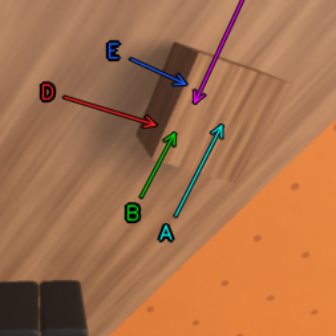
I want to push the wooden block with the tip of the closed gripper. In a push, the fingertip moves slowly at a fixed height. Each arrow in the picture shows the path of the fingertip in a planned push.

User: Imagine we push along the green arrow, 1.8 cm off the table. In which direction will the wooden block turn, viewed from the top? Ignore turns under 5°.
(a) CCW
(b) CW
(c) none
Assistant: b
